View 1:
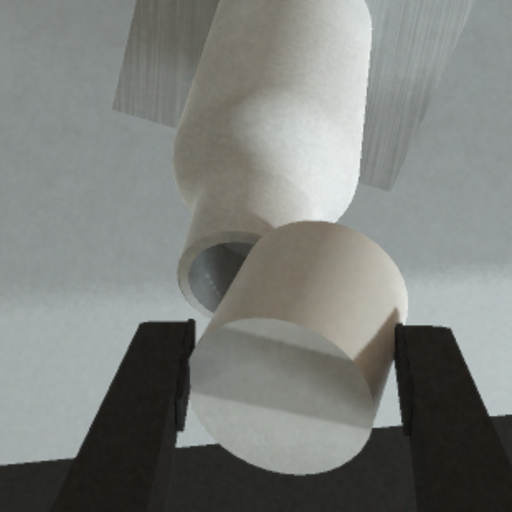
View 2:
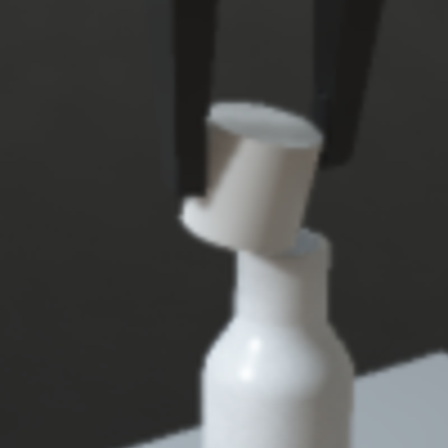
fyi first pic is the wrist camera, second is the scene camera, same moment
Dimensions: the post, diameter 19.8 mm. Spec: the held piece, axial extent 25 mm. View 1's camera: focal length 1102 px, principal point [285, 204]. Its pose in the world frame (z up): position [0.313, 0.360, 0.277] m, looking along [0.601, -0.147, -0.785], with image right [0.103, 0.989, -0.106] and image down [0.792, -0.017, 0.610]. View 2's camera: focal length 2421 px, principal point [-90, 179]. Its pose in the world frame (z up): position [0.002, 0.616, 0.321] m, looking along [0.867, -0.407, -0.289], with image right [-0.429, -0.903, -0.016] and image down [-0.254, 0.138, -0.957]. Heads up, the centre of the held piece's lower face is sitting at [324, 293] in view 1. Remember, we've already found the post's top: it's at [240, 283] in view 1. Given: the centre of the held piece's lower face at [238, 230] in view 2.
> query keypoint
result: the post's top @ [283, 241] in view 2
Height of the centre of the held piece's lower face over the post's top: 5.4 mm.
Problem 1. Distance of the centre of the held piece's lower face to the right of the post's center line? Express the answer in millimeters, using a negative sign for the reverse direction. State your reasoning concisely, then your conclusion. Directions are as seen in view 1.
Leading end at [324, 293], post at [240, 283]
Gap along the axis ≈ 5.4 mm
Pushed straight on, it lands at [326, 269]
Its miss has a component of 82.8 px right
Scale that way ≈ 6.63 px/mm
Offset = 82.8 / 6.63 = 12.5 mm
Final answer: 12.5
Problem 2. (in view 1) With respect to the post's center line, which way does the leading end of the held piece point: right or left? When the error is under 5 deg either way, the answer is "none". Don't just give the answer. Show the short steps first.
Leading end at [324, 293]
20 mm back along its center line: [287, 377]
If it were straight, that would be at [312, 396]
The difference has a component of 27.4 px left
At about 7.65 px/mm, that's 27.4 / 7.65 = 3.6 mm
Its back end leans asin(3.6 / 20) = 10° that way, so its leading end points right
Final answer: right
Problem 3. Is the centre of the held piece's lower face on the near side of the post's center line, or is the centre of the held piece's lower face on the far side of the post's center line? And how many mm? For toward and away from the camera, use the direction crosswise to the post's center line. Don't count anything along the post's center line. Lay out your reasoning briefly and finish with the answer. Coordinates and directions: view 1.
View 1: leading end at [324, 293], post at [240, 283]
View 2: leading end at [238, 230], post at [283, 241]
Let g be the gap along the axis, d the offset away from view 1's camera, and s the offset to the right in view 1
s ≈ 12.5 mm
In view 1 it looks -1.0 mm out along the axis: 0.68 g + 0.73 d - 0.04 s = -1.0
In view 2 it looks 2.0 mm out along the axis: 0.95 g + 0.29 d - 0.11 s = 2.0
Solving: g = 5.3 mm, d = -5.6 mm
Final answer: 5.6 mm to the near side
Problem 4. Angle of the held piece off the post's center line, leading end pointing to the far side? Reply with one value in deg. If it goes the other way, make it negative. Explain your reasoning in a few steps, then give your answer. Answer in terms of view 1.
If it were straight, the held piece would be seen about 43° from end-on
It's seen about 36° from end-on
Its back end leans 43 - 36 = 7° to the near side, so its leading end points to the far side
Final answer: 7
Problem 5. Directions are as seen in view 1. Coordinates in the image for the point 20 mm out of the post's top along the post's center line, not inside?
[220, 379]
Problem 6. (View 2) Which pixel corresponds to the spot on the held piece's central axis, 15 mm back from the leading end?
[254, 166]
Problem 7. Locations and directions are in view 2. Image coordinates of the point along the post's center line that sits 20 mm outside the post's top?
[285, 153]
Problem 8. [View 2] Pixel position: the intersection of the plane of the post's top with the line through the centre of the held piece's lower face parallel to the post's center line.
[237, 254]
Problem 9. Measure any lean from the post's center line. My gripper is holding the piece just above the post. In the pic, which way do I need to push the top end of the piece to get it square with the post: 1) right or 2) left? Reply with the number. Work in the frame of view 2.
2
